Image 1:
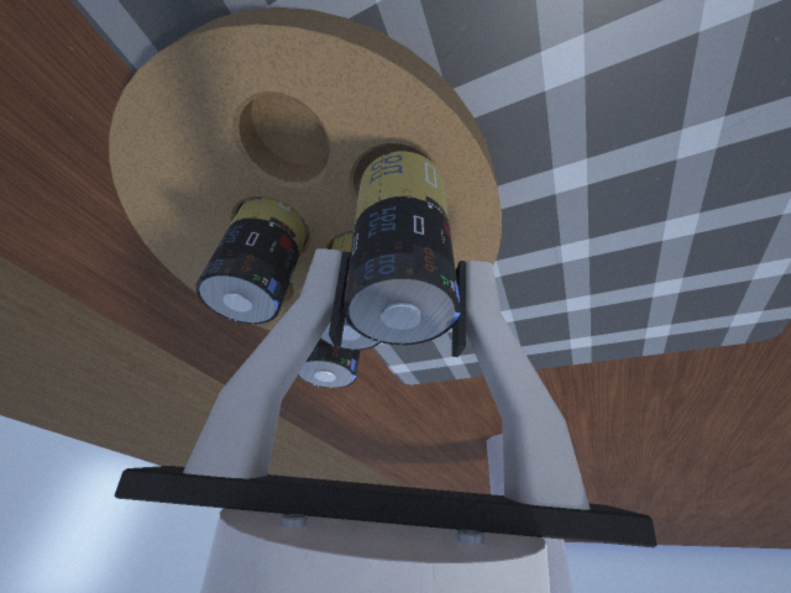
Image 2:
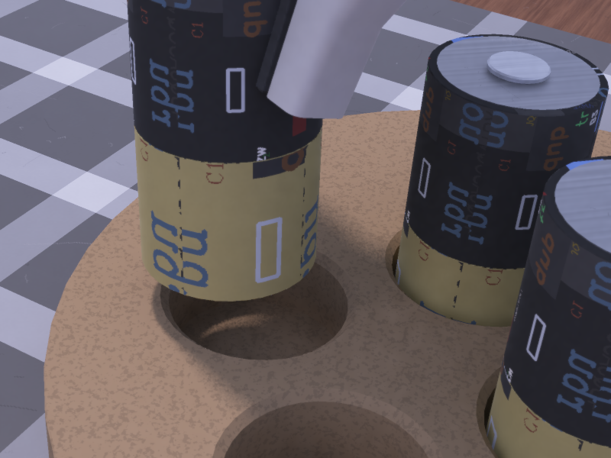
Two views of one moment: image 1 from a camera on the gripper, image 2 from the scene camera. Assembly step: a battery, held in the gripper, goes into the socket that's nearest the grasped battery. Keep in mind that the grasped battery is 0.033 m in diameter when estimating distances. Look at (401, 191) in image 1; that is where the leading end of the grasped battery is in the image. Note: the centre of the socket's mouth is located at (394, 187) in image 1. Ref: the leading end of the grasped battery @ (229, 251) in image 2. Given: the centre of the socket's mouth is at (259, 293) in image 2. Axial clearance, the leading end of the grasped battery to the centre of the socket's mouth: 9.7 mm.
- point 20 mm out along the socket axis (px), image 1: (390, 216)
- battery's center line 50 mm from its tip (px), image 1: (401, 285)
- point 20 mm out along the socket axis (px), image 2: (264, 208)
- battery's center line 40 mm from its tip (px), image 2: (228, 54)
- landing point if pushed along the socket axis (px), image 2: (227, 291)
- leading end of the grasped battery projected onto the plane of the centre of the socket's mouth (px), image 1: (403, 177)
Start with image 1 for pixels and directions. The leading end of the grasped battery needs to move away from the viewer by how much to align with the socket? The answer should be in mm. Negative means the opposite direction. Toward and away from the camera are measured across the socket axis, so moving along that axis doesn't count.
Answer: 5
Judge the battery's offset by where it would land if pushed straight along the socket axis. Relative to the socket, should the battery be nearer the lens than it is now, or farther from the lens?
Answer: Farther
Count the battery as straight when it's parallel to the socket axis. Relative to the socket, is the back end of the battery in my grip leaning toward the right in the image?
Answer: Yes
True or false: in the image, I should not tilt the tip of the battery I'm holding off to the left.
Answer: True
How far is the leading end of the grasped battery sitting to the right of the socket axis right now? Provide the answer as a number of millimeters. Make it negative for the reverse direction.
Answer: 3
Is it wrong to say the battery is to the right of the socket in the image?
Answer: No
